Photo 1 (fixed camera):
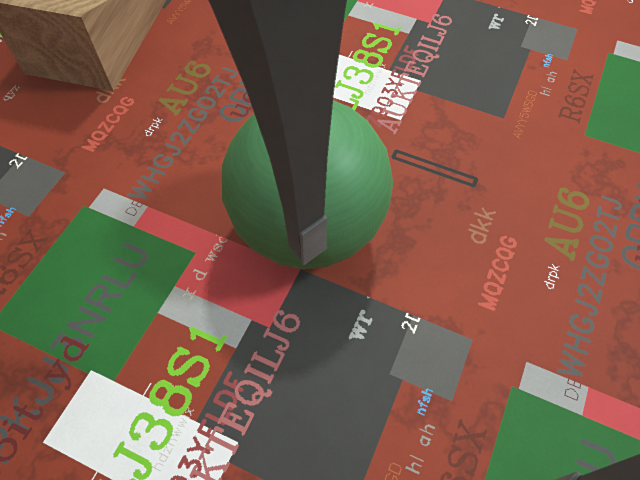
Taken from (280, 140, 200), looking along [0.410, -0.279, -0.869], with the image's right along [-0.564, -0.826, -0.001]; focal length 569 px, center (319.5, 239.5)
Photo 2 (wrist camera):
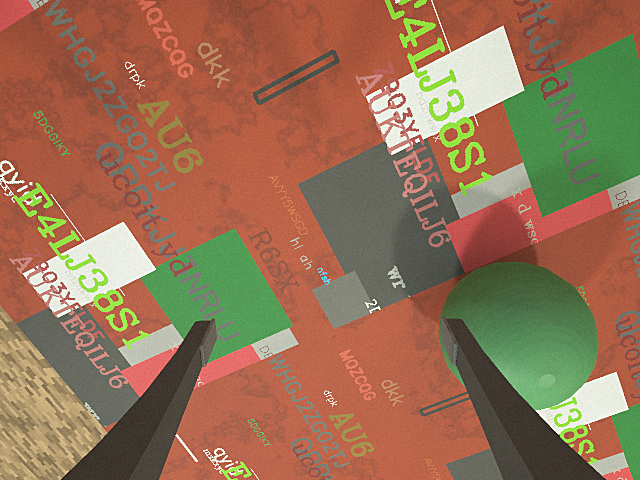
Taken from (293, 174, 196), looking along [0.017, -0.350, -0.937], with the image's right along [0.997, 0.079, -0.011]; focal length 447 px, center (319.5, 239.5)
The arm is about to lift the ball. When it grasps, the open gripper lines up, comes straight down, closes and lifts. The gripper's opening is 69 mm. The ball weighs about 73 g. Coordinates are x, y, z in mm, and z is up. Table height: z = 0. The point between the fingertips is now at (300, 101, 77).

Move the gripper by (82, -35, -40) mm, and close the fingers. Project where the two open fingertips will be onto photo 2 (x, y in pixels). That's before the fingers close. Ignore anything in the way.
(432, 363) and (596, 362)

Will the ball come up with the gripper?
Yes

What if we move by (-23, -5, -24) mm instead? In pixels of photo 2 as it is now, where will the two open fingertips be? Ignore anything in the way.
(168, 299) and (359, 298)

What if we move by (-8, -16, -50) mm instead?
(224, 296) and (387, 294)
